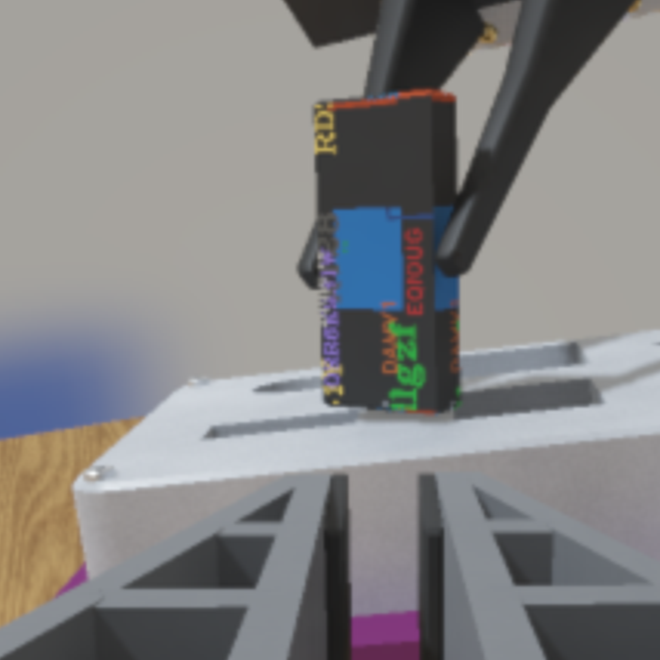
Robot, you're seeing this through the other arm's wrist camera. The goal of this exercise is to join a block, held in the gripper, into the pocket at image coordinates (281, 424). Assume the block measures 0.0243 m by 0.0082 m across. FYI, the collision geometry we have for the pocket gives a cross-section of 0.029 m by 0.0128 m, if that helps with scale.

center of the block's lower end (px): [390, 407]
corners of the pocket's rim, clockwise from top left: [211, 425], [360, 409], [355, 423], [199, 440]
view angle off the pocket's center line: 79°
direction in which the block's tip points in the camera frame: [0.03, 0.98, 0.17]
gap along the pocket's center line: 2.1 mm
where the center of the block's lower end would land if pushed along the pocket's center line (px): [392, 419]
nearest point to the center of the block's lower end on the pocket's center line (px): [279, 413]

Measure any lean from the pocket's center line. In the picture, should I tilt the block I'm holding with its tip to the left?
No

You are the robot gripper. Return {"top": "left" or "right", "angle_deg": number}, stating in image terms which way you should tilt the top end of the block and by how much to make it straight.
{"top": "left", "angle_deg": 6}

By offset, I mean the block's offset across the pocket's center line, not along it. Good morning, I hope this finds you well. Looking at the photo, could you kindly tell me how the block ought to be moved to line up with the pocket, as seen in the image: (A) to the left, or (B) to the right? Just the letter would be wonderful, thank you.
A

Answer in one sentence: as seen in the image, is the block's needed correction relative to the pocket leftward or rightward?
Its needed correction is leftward.

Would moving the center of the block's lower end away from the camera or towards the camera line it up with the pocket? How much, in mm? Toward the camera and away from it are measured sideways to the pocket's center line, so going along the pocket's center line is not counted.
Unclear from this view: probably between 5.0 mm away and 18.0 mm away. I'd look again from closer, or from another side.

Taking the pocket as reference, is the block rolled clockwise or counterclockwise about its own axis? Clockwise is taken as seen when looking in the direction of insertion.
clockwise

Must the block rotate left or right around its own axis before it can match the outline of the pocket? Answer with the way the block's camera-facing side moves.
right
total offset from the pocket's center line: 22.0 mm
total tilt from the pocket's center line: 6°
